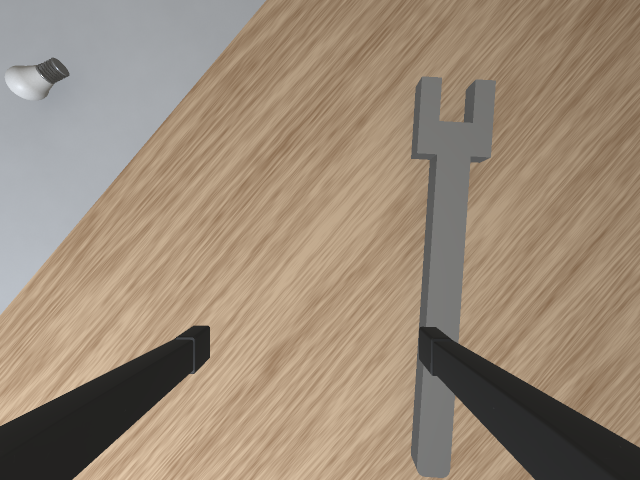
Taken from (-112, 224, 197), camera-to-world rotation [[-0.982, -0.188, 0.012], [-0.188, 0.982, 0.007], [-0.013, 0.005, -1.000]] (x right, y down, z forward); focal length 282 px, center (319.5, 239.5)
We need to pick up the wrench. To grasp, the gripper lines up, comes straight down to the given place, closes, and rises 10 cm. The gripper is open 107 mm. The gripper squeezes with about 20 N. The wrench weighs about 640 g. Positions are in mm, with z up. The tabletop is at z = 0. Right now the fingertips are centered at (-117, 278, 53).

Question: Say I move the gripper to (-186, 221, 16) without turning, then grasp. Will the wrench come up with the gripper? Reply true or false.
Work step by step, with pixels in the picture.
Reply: Open fingertips: (353, 254) and (521, 254)
Their height above the table: 16 mm
Way in: clear.
Between the pads: nothing. They close 3 mm short of it.
Answer: false
